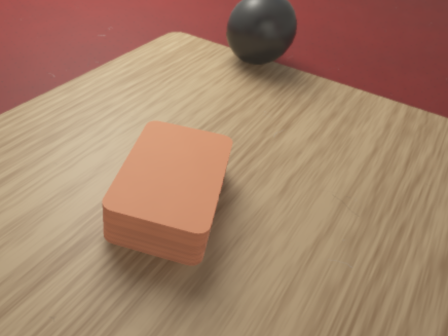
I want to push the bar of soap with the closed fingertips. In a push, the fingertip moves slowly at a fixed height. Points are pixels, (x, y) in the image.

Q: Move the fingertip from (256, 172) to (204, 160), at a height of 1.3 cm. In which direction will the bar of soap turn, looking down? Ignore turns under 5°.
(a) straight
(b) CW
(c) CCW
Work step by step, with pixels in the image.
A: In the image, it goes mostly left.
The center of mass is at (171, 184).
The push's line passes above the center of mass.
Pushing left, above the center of mass, turns it counterclockwise.
Answer: c
